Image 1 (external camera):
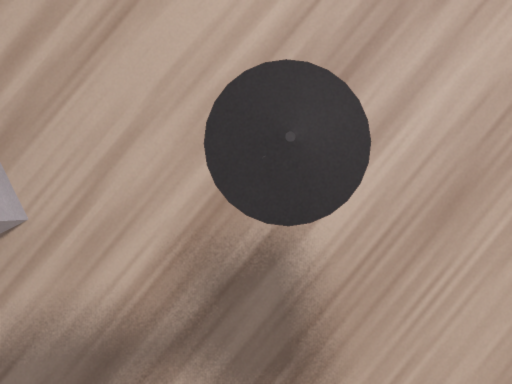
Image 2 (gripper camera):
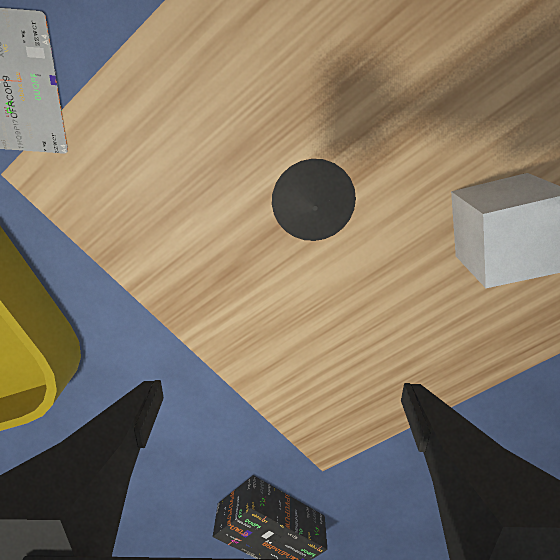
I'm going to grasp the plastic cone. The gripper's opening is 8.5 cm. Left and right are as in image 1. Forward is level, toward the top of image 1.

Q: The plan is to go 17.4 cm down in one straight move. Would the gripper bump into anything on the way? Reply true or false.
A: false
